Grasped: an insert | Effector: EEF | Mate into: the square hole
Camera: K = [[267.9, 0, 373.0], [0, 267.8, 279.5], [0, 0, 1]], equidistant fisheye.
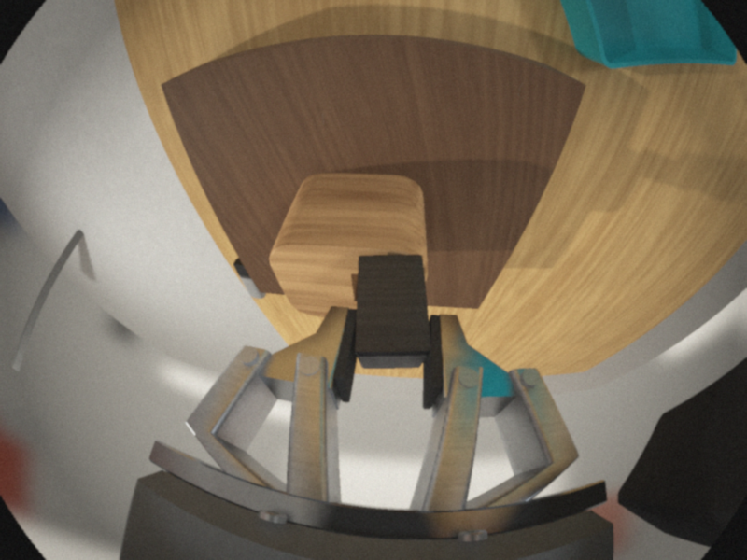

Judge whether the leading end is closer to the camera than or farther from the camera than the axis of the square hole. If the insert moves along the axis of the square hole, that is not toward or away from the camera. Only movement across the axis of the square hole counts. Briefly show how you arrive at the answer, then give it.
Leading end at (389, 269), square hole at (377, 290)
Gap along the axis ≈ 2.6 mm
Pushed straight in, it lands at (390, 263)
Its miss has a component of 28.0 px closer to the camera
Scale that way ≈ 1.69 px/mm
Offset = 28.0 / 1.69 = 16.6 mm
So: closer
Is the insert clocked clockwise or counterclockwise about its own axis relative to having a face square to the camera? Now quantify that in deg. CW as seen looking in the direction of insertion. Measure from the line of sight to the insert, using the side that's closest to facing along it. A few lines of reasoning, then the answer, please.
Across its leading end, its midline runs from (363, 270) to (415, 269)
Square to the camera, that would run from (363, 270) to (415, 268)
So it's rolled about 2° clockwise
So: clockwise, 2 degrees
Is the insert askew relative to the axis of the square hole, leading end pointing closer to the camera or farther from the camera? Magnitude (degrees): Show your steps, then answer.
If it were straight, the insert would be seen about 53° from end-on
It's seen about 58° from end-on
Its tail end leans 58 - 53 = 5° farther from the camera, so its leading end points closer to the camera
So: closer, 5 degrees
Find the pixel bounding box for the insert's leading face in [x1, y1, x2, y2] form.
[361, 254, 418, 282]
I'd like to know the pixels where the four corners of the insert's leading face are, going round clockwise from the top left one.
(361, 255), (418, 254), (413, 282), (365, 282)
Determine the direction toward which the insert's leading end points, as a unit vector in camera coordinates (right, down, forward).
[0.00, -0.87, 0.49]
